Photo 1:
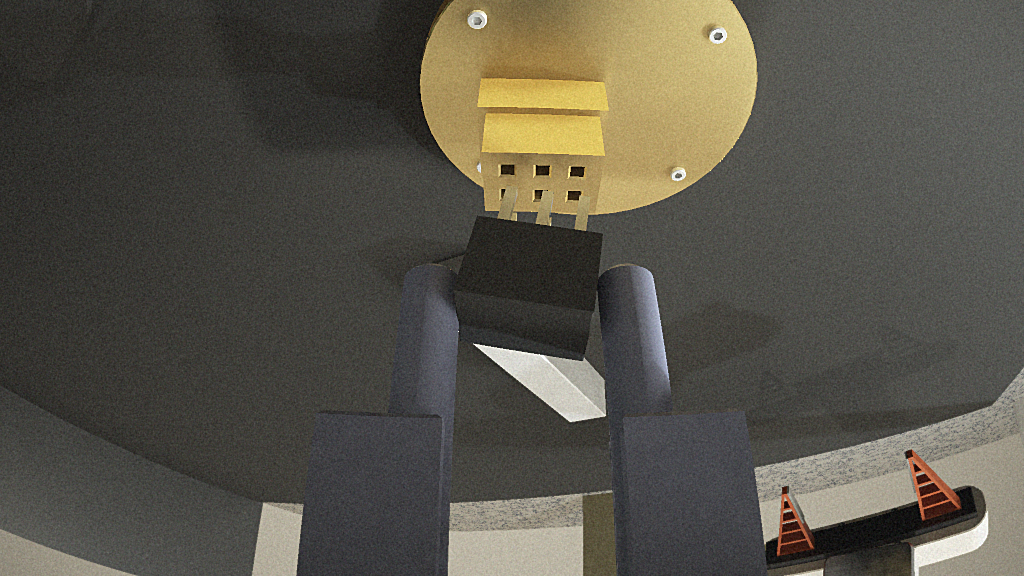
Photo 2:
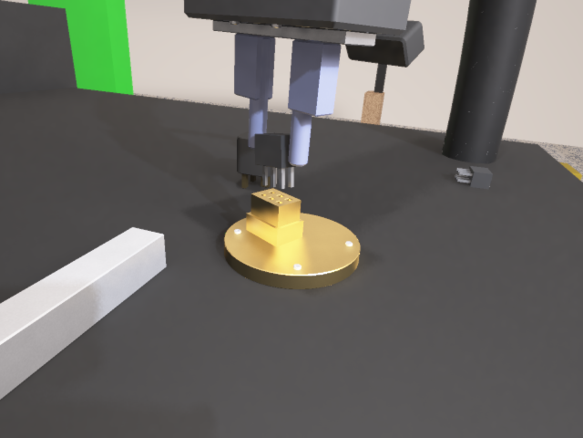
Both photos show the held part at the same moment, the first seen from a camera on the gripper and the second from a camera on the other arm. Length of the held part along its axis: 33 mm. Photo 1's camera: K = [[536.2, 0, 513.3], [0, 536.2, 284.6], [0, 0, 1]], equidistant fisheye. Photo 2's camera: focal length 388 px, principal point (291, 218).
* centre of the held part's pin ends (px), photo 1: (547, 208)
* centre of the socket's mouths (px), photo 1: (541, 184)
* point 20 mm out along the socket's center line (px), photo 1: (542, 251)
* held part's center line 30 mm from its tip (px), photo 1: (524, 317)
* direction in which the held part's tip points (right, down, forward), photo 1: [0.18, -0.78, 0.60]
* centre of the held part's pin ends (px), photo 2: (278, 186)
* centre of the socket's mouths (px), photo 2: (275, 196)
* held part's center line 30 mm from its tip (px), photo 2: (277, 138)
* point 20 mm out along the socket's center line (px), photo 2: (277, 167)
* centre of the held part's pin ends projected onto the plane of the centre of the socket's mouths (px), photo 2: (277, 197)
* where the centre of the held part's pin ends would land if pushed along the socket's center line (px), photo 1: (546, 183)
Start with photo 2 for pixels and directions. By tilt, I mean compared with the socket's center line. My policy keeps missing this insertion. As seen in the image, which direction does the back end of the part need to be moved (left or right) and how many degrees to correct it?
Right, 4 degrees
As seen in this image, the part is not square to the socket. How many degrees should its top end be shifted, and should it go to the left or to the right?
4 degrees, to the right
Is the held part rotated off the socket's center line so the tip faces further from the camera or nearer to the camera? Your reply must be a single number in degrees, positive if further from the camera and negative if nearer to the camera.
-9
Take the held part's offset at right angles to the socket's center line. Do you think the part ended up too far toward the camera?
Yes
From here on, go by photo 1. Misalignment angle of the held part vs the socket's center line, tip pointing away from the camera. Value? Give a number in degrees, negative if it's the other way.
4
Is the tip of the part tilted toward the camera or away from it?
away
